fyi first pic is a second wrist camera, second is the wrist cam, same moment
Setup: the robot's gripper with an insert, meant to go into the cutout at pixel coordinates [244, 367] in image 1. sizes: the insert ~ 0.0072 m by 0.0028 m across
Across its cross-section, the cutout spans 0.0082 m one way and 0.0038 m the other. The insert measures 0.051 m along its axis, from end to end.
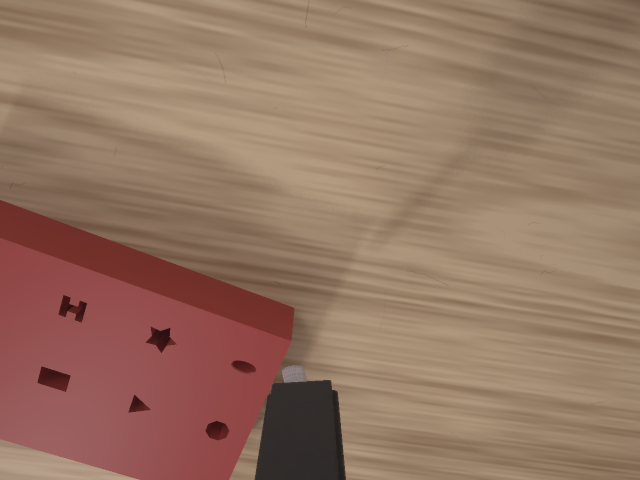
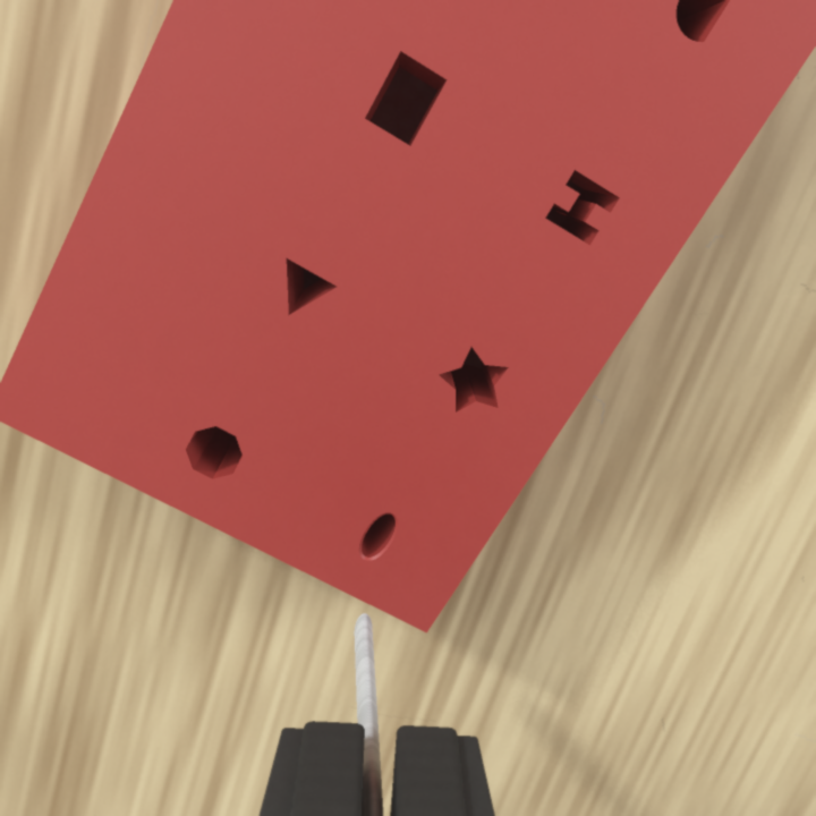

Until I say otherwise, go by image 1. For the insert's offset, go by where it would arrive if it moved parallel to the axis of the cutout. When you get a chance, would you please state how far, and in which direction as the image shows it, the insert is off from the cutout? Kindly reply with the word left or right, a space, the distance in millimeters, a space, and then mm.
right 16.0 mm
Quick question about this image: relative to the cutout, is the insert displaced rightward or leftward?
It's displaced rightward.
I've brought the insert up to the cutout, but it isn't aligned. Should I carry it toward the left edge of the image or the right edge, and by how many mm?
The left edge, 16.0 mm
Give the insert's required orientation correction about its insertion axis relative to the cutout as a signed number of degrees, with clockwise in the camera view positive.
26°
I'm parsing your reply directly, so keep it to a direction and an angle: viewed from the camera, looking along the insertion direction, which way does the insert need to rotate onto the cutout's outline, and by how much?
clockwise 26°
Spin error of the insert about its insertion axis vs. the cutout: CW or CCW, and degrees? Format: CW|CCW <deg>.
CCW 26
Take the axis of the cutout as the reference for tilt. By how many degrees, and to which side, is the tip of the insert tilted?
9° to the left
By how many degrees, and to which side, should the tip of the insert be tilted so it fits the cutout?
9° to the right
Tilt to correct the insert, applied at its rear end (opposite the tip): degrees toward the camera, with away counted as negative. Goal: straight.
-7°
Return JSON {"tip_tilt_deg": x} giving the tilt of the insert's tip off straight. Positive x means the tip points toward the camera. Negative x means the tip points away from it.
{"tip_tilt_deg": -7}
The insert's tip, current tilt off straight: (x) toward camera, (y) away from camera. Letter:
y
